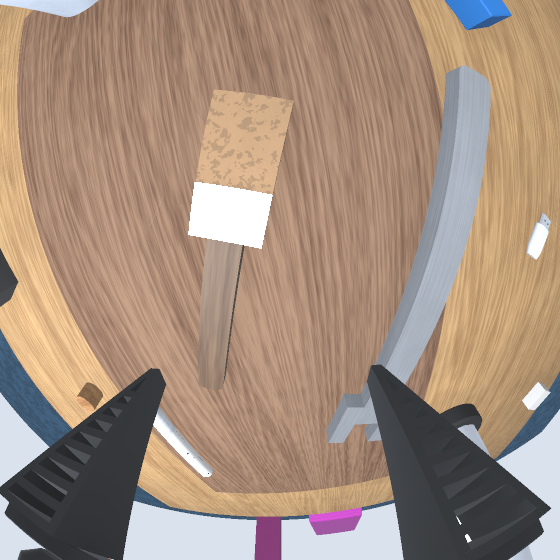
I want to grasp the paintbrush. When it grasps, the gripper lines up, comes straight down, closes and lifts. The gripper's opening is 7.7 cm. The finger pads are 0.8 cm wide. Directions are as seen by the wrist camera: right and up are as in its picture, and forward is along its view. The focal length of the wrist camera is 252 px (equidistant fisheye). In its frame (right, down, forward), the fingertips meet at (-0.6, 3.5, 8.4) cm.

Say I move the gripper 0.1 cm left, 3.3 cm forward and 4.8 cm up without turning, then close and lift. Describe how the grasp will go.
The fingers miss it, and close on air.

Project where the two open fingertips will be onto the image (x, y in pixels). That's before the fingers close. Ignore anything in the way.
(185, 258) and (345, 250)

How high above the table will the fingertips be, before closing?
1.6 cm

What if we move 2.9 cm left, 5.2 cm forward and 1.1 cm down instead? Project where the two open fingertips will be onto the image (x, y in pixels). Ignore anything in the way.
(159, 359) and (285, 361)

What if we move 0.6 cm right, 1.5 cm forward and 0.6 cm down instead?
(189, 377) and (368, 372)
